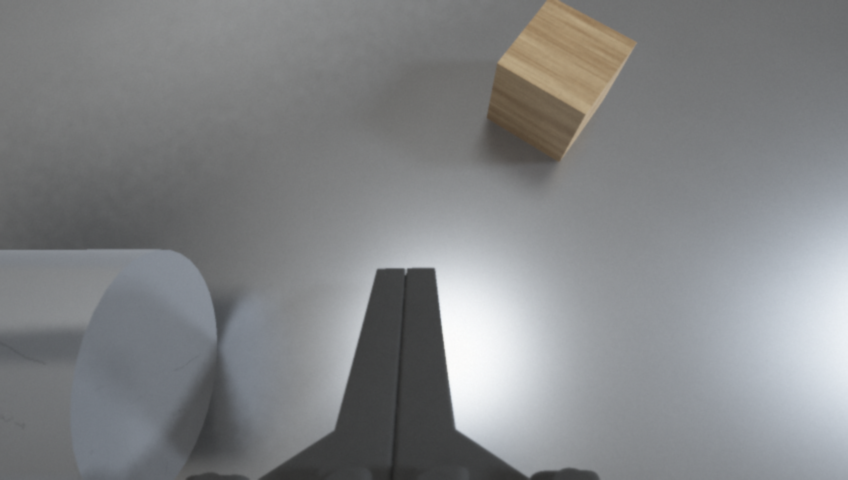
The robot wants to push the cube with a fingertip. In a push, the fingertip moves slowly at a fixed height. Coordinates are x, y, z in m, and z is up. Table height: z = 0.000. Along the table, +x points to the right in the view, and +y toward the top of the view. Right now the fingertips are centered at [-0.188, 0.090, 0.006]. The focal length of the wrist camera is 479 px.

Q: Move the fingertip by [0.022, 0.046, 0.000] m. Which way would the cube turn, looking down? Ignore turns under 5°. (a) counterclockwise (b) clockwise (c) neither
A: b

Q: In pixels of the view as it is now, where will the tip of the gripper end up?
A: [501, 98]

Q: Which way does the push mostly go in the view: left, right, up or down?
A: up

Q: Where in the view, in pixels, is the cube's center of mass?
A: [555, 83]

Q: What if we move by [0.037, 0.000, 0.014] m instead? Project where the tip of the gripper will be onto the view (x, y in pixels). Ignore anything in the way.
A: [608, 272]
